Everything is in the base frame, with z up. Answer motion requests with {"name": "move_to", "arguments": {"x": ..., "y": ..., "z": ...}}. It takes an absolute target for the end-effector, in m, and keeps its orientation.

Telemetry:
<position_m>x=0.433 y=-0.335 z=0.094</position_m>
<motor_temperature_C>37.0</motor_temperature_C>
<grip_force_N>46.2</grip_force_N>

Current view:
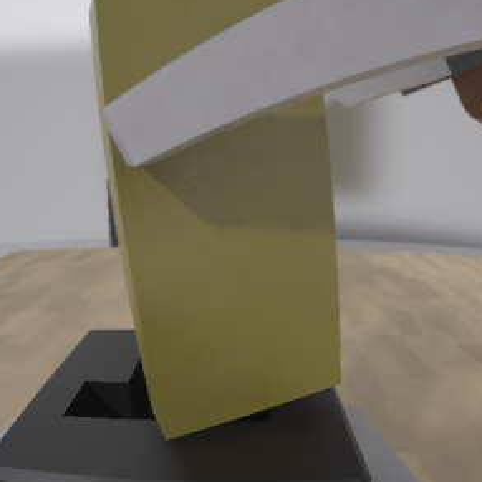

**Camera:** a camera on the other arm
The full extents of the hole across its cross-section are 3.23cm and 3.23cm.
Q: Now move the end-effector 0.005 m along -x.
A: {"name": "move_to", "arguments": {"x": 0.428, "y": -0.335, "z": 0.094}}

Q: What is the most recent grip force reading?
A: 46.2 N
